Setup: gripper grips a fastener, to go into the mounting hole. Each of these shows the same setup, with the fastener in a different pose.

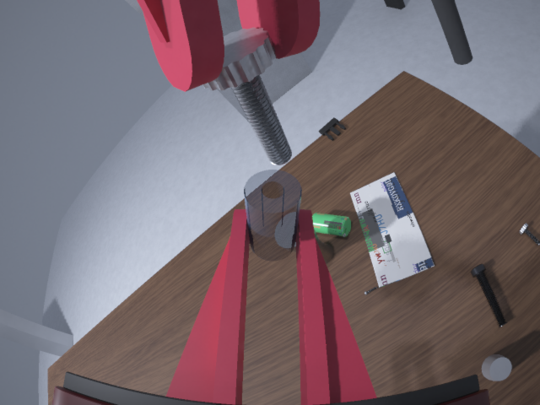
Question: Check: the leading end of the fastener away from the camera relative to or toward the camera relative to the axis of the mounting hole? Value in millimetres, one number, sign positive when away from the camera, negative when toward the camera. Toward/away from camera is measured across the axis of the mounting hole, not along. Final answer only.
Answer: -9.1

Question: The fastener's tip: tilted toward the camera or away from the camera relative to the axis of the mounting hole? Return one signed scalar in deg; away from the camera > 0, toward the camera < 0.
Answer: 7

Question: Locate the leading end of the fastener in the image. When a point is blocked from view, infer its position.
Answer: (280, 156)

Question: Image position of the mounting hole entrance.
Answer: (272, 189)

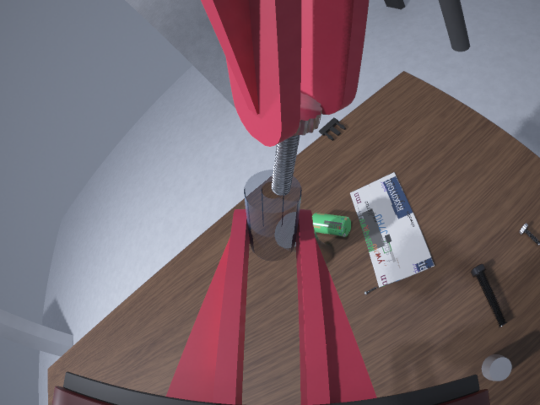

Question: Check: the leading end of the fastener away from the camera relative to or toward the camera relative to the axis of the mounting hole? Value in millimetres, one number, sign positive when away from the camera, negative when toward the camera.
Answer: -1.1

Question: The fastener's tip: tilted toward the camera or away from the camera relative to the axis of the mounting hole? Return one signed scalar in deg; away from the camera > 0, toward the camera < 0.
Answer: -1

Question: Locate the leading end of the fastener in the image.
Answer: (281, 188)

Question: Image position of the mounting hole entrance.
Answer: (272, 189)

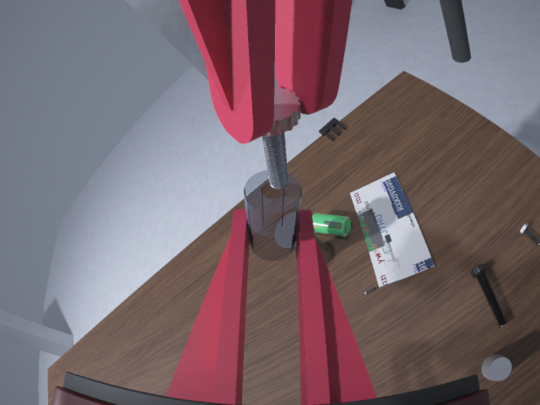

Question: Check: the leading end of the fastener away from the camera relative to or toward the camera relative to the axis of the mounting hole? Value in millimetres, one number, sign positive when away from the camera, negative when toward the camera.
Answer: 0.7

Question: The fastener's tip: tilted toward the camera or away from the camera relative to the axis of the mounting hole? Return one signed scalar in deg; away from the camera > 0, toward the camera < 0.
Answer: 5

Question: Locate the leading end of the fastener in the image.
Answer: (278, 182)

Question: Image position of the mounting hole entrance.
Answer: (272, 189)

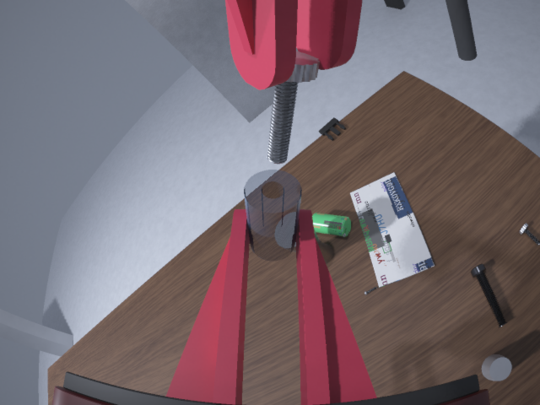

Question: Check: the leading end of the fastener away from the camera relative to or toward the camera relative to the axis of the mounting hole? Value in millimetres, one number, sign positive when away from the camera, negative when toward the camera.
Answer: 1.4

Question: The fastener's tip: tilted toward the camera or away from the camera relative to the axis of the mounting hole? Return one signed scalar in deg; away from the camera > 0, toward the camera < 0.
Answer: -7

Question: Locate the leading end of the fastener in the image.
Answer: (277, 158)

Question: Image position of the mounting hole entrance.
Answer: (272, 189)

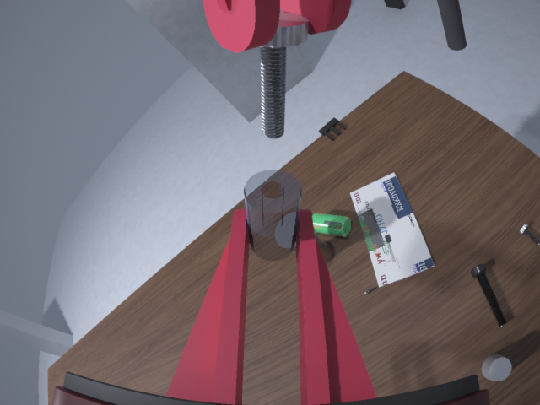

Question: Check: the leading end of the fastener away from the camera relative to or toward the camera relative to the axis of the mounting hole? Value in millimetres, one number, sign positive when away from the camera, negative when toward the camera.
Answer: 0.0

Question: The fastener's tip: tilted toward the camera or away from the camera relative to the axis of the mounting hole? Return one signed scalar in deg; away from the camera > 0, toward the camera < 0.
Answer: 0

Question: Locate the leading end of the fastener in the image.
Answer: (273, 132)

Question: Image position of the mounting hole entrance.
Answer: (272, 189)

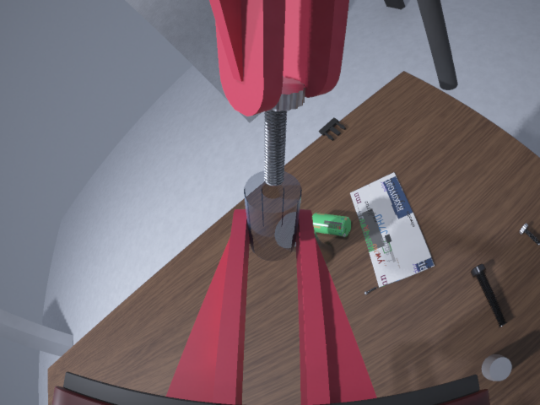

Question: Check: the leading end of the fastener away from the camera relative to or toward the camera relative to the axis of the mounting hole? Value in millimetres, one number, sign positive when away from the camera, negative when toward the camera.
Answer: -0.5

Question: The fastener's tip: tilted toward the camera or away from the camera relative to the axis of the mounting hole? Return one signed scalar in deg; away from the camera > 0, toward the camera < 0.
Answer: -8

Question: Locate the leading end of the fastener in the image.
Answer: (274, 180)

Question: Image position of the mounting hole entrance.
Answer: (272, 189)

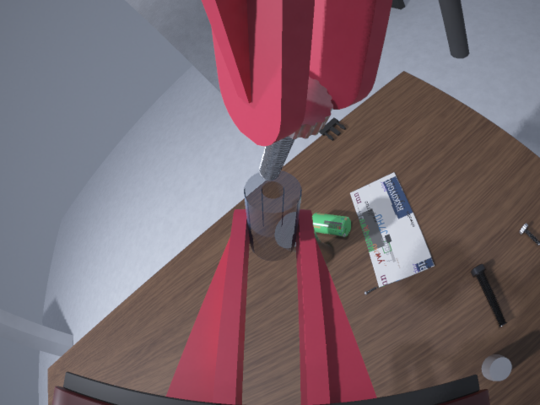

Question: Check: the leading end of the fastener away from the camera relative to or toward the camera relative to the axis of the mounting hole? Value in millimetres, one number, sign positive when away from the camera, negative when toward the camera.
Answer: -4.3

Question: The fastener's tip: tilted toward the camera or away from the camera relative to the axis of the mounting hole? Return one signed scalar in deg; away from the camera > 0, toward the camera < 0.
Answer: 17

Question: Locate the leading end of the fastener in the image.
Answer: (269, 171)

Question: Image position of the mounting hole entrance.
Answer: (272, 189)

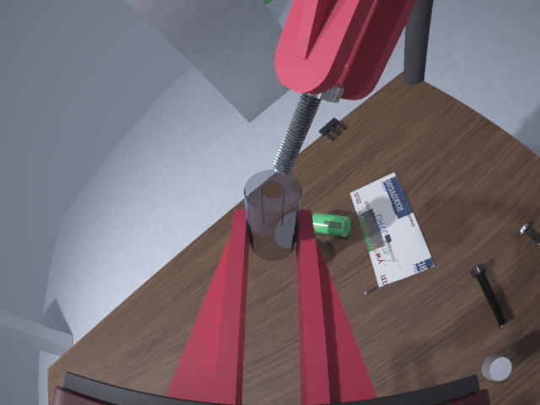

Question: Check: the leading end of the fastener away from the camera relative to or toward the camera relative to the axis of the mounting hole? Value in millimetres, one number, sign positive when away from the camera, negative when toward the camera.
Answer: 2.0

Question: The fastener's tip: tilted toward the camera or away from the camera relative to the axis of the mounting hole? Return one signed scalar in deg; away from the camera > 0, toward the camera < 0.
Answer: -14

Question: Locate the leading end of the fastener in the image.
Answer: (281, 169)

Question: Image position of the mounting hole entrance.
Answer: (272, 189)
